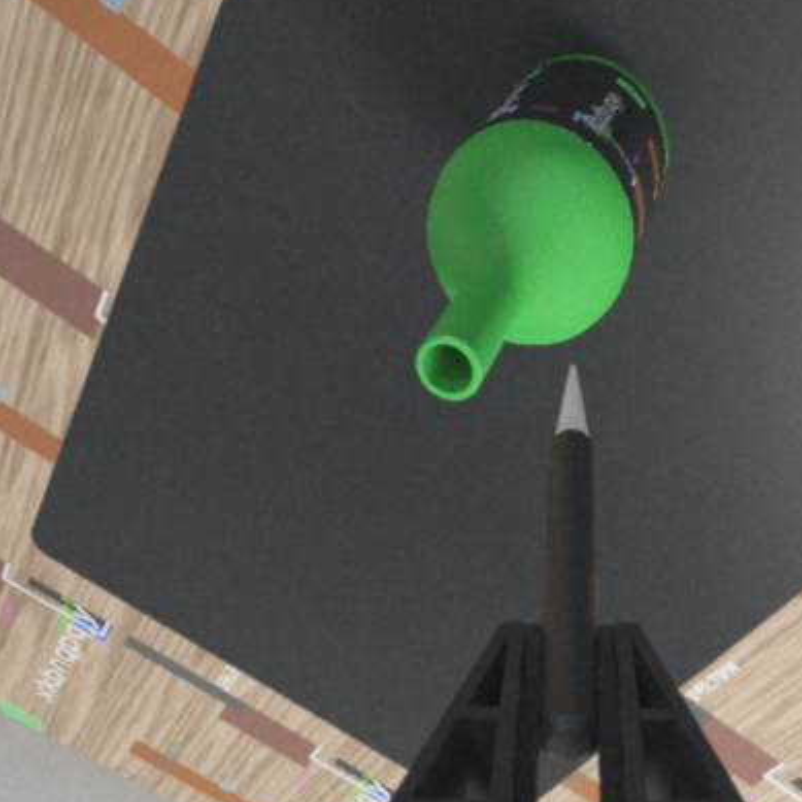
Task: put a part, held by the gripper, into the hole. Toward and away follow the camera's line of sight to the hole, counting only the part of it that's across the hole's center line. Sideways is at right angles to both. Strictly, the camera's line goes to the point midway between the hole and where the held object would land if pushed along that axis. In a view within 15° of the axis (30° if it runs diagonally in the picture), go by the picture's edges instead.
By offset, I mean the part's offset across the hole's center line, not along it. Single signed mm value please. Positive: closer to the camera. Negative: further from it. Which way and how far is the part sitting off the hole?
13
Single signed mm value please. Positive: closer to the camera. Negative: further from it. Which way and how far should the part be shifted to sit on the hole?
-13
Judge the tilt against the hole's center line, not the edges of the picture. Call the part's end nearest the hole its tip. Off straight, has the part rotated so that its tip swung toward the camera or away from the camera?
Away from the camera
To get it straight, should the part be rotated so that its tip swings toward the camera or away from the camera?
Toward the camera
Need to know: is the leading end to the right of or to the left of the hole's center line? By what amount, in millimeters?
right, 19 mm
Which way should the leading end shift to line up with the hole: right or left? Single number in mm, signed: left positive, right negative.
+19
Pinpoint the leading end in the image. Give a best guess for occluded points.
[572, 368]
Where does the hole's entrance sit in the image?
[447, 369]
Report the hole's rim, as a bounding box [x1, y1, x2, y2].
[422, 343, 473, 393]
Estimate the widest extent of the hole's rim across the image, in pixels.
55 px
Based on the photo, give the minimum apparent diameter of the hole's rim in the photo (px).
45 px
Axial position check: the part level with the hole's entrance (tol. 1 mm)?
yes
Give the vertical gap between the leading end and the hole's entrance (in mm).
0 mm
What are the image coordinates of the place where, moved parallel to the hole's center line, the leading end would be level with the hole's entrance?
[573, 367]
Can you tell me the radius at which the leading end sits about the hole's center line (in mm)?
23 mm
